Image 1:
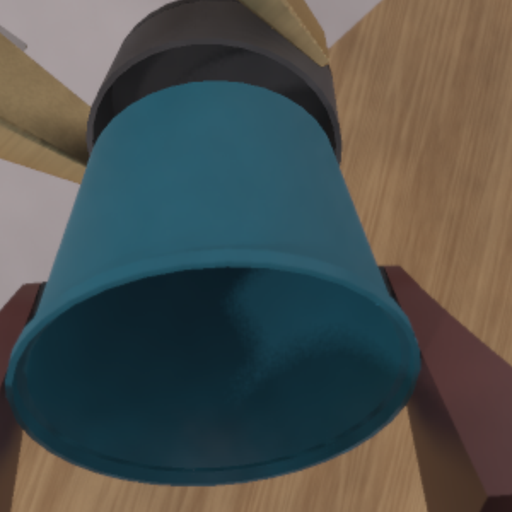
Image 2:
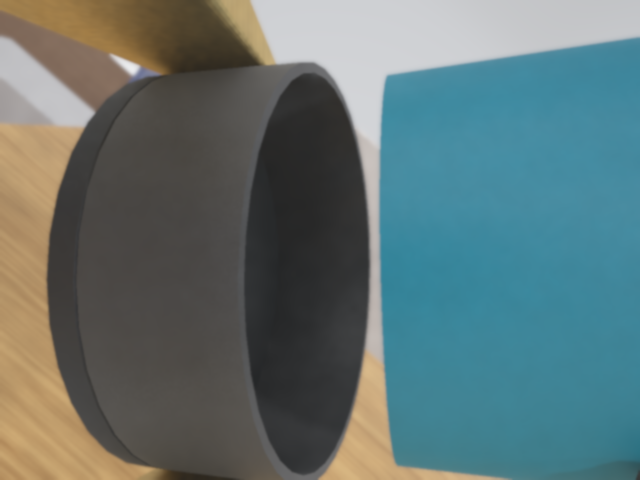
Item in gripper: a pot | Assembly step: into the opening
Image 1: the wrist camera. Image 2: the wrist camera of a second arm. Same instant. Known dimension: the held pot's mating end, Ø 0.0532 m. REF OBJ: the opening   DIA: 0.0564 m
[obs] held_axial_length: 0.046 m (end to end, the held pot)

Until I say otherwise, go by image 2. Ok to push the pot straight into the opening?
Not yet. Swing the pot's rear end 7 deg to the near side, pivoting on its leading end. Then slide it straight in.

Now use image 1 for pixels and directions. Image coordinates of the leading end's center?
(213, 181)

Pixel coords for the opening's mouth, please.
(213, 151)

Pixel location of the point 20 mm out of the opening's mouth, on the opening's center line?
(204, 212)

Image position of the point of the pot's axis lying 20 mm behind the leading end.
(215, 256)

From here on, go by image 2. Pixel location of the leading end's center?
(396, 267)

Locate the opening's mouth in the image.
(325, 270)

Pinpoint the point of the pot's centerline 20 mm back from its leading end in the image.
(543, 264)

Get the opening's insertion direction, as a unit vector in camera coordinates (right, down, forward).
[-0.95, 0.00, 0.31]

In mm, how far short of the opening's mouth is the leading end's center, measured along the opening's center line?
10.4 mm

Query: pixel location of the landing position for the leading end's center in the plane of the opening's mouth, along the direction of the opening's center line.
(326, 266)

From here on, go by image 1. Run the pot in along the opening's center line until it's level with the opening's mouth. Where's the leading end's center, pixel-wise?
(218, 151)
